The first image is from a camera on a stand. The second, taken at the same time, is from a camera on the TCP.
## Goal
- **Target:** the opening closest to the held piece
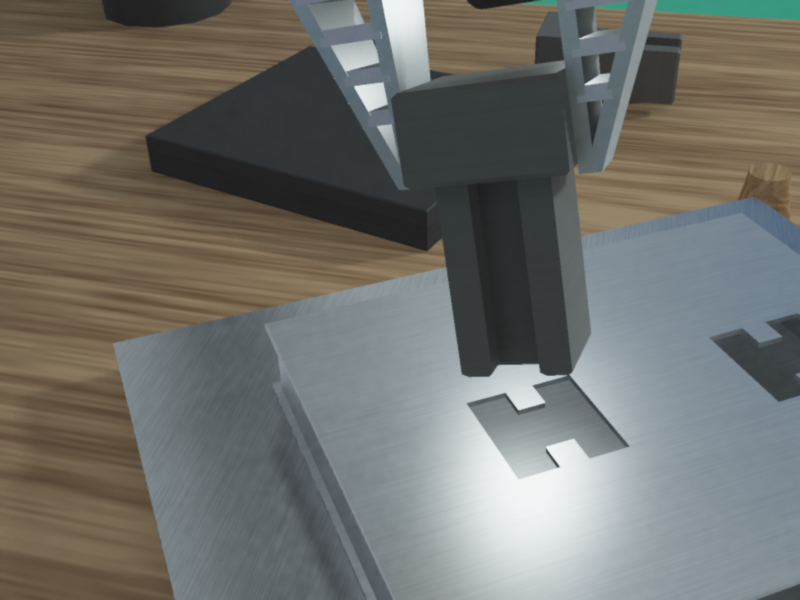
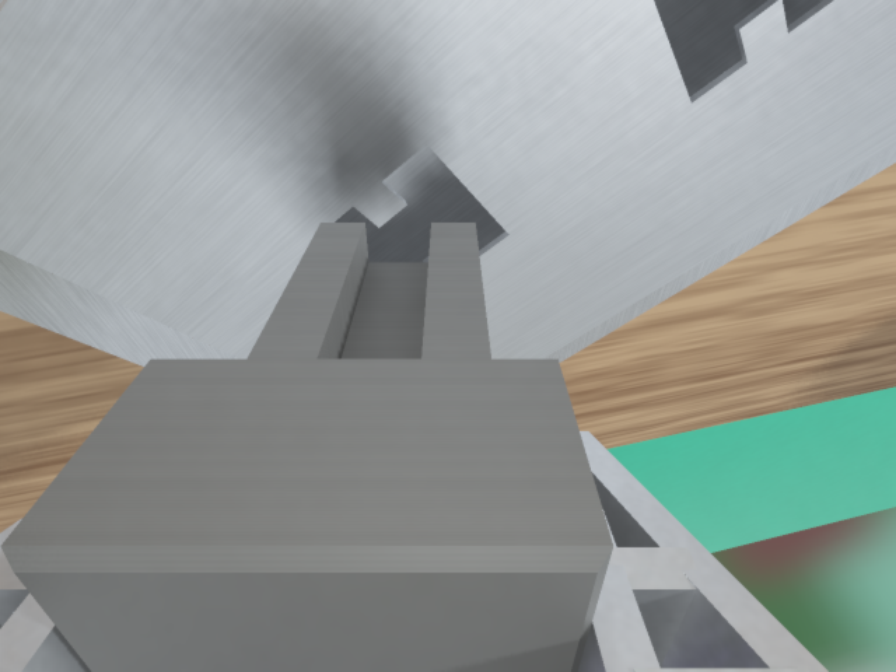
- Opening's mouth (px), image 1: [545, 424]
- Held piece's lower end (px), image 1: [528, 358]
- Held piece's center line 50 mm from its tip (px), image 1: [502, 145]
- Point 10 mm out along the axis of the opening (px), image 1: [548, 391]
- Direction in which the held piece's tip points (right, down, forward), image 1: [0.15, 0.95, 0.27]
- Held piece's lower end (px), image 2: [402, 287]
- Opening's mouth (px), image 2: [416, 237]
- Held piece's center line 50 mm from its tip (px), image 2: [366, 526]
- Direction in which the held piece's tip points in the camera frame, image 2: [0.00, -0.55, 0.83]
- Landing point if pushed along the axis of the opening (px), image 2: [388, 229]
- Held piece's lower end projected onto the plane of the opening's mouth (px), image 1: [525, 413]
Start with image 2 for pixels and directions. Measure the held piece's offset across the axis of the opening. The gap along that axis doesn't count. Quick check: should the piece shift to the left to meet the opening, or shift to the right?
It should shift to the right.
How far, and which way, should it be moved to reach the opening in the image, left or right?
4.9 mm right
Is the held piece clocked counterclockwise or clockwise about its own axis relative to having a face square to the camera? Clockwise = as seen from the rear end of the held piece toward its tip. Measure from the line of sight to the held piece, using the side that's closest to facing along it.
Counterclockwise
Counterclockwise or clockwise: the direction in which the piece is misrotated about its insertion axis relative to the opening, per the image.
clockwise
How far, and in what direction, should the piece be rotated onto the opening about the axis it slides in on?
39 degrees counterclockwise
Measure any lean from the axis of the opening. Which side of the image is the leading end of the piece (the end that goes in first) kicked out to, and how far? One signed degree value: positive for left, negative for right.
-10°
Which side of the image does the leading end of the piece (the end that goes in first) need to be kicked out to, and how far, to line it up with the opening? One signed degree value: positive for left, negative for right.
10°
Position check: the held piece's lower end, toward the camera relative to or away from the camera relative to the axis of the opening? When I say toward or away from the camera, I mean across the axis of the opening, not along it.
Toward
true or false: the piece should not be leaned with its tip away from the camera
true
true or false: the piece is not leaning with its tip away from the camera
false
